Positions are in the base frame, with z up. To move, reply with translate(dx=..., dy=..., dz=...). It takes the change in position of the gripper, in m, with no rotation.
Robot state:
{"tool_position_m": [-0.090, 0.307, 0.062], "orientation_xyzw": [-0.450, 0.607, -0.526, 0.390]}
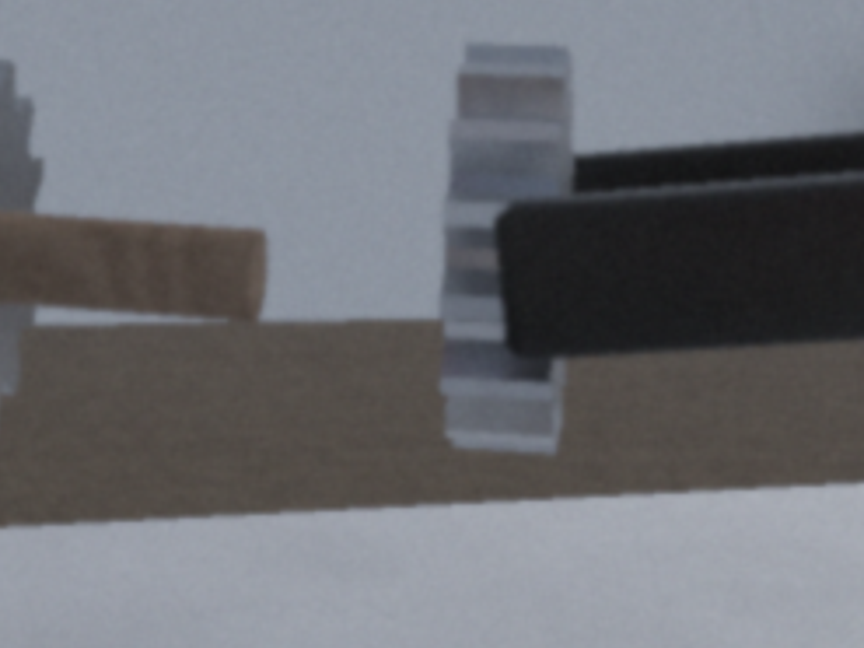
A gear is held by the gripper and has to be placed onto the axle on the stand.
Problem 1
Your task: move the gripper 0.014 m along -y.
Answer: translate(dx=0.000, dy=-0.014, dz=0.000)
